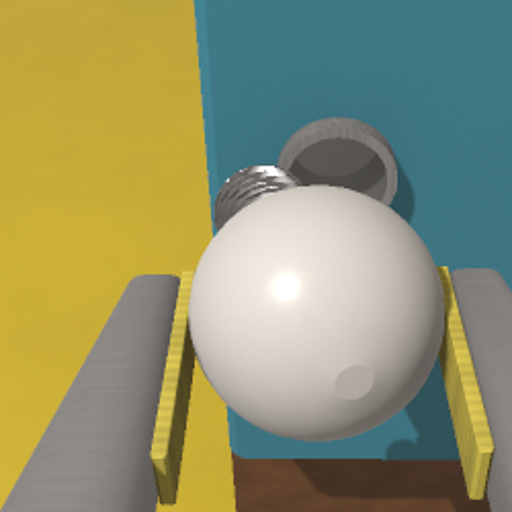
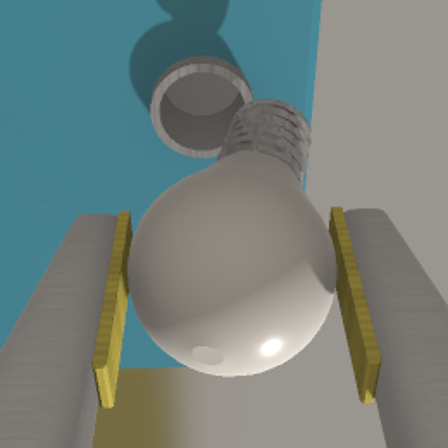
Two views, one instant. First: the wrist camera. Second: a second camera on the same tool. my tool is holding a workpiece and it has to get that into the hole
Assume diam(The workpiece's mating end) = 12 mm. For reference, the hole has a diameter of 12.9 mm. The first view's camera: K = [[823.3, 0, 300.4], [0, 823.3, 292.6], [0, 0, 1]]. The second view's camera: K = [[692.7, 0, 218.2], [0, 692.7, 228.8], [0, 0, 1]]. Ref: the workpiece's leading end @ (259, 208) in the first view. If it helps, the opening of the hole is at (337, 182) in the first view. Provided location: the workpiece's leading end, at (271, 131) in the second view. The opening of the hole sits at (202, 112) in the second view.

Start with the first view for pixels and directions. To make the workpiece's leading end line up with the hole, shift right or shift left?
right

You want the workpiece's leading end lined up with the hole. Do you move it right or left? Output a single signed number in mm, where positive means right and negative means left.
+9.7

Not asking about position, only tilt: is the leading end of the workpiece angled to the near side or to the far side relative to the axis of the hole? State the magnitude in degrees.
far side, 11°

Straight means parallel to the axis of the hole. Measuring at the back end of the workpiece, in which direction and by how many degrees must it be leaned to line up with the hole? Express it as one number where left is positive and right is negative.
+14°

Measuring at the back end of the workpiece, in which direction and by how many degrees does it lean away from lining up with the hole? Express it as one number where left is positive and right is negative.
-14°
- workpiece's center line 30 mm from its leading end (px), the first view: (326, 331)
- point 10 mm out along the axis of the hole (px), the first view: (339, 226)
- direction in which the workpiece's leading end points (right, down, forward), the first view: [-0.25, -0.46, 0.85]
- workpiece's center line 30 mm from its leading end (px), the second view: (225, 293)
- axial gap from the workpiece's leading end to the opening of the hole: 6.1 mm
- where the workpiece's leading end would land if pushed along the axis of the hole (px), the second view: (267, 112)
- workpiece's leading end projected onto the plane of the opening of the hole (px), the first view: (261, 182)
